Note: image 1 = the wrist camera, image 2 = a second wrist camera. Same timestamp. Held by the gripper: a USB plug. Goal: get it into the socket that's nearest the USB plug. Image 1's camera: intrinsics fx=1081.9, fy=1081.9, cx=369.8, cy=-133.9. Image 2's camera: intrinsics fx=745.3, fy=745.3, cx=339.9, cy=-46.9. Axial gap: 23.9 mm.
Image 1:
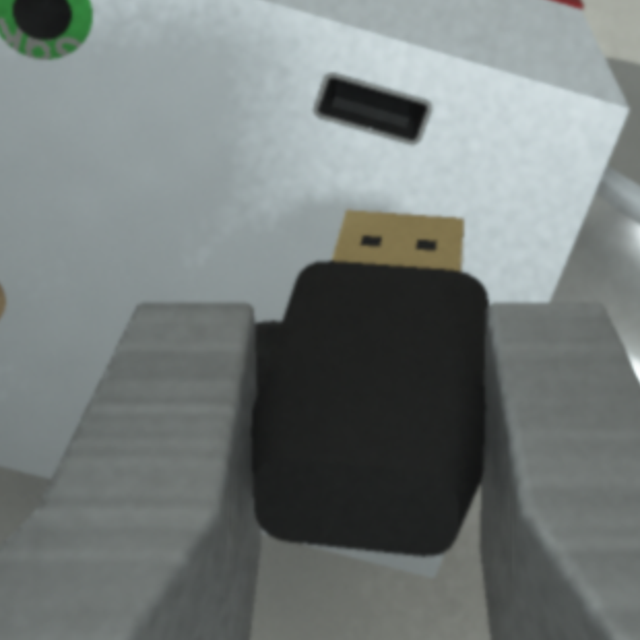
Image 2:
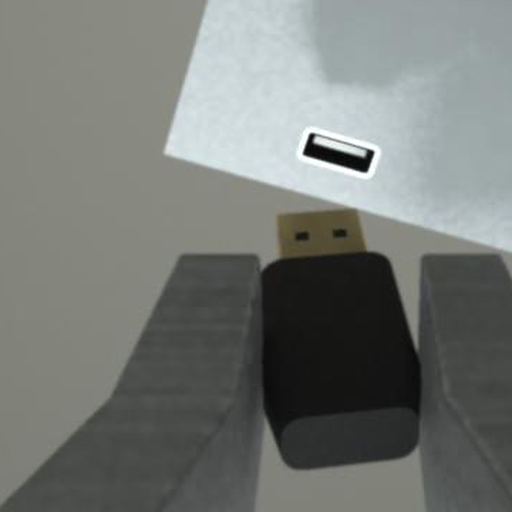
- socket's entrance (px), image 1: (372, 108)
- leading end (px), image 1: (404, 232)
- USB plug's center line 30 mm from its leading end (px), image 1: (365, 449)
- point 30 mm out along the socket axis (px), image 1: (372, 257)
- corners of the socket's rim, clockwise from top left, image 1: (329, 75), (429, 104), (415, 141), (316, 113)
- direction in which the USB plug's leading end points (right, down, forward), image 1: [0.13, -0.20, 0.97]
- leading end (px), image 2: (317, 223)
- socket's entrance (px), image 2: (338, 152)
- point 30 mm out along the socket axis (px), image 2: (339, 257)
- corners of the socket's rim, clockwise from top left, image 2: (309, 130), (377, 149), (367, 175), (300, 155)
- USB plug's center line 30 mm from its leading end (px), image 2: (343, 393)
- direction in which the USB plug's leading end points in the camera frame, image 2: [-0.13, -0.27, 0.95]
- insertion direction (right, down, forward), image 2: [0.00, -0.23, 0.97]
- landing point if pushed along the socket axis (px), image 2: (320, 145)
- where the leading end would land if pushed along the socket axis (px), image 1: (399, 119)
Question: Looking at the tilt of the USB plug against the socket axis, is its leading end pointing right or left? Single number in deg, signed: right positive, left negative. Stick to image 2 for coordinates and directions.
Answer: -7
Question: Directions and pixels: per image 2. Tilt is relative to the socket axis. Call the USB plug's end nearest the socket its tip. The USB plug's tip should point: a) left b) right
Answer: b
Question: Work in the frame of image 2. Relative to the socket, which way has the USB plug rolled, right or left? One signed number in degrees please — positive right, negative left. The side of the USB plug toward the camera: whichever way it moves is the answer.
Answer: -18
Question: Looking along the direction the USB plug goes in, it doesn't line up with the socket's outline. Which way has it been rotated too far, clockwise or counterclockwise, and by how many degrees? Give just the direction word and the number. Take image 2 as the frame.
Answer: counterclockwise 18
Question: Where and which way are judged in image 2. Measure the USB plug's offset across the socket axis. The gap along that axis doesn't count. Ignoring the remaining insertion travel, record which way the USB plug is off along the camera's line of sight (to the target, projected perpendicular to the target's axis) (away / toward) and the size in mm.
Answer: Toward, 1 mm
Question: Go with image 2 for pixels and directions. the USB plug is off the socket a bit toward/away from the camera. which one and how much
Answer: toward, 1 mm
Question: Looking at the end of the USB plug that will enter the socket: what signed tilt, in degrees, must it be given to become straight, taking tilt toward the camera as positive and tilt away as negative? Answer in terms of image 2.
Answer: -3°
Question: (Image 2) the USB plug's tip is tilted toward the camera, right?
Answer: yes
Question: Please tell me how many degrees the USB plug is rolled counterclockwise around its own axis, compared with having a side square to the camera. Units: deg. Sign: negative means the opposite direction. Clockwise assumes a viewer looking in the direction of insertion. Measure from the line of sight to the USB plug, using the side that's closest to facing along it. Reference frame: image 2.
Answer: -7
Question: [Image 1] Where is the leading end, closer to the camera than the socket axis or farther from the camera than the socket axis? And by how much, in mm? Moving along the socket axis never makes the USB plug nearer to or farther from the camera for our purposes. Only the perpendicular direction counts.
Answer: farther, 1 mm
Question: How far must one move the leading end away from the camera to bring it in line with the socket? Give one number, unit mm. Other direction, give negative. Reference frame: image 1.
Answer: -1
